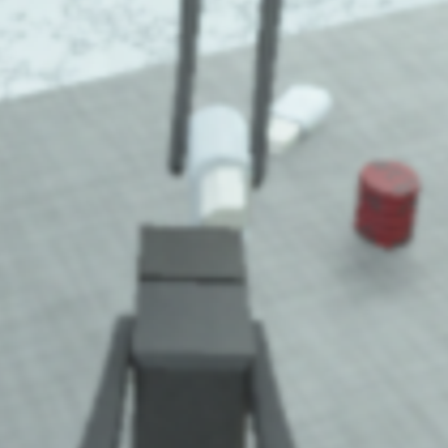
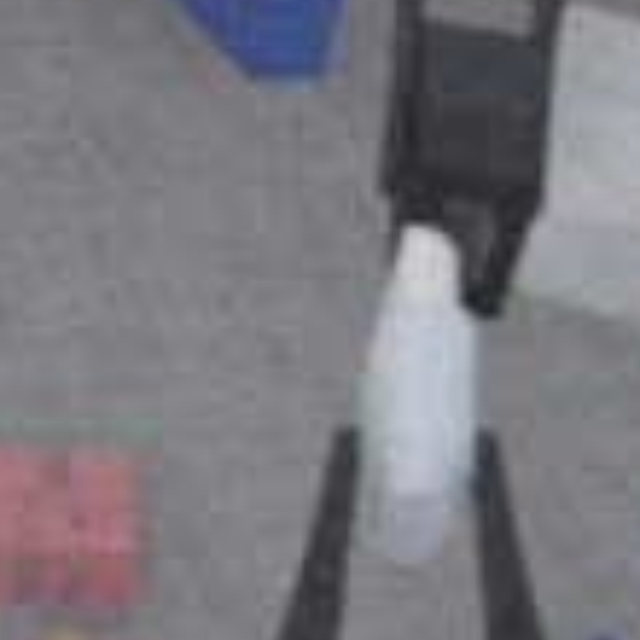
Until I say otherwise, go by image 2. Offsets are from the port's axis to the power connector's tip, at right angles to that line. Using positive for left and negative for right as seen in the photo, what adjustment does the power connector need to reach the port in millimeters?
-6 mm
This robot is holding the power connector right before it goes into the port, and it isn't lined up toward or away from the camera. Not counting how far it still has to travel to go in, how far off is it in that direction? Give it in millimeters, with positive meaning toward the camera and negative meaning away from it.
+5 mm
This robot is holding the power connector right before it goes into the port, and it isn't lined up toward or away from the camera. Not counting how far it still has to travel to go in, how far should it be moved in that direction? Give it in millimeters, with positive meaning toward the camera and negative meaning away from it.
-5 mm
